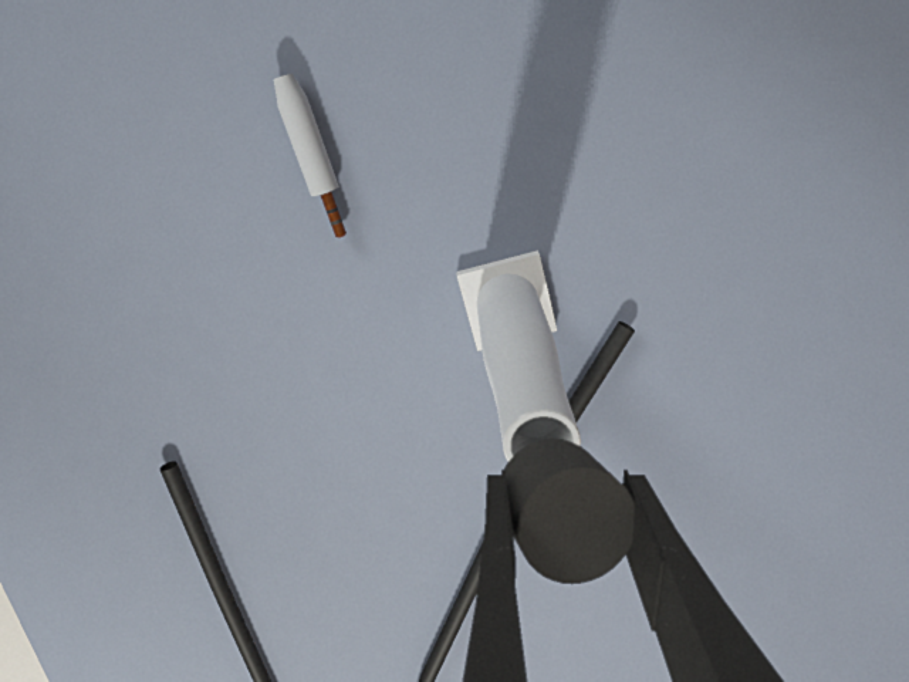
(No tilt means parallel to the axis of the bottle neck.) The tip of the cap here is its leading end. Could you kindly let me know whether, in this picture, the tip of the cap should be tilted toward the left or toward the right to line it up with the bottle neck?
The tip should be tilted toward the right.
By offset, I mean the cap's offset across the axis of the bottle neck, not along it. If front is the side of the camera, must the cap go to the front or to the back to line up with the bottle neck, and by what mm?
To the front, 2 mm.
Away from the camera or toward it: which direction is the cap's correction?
Toward the camera.
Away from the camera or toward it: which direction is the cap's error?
Away from the camera.
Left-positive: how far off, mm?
1 mm
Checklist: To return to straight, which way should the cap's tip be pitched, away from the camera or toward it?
The tip should be pitched 10.3° toward the camera.
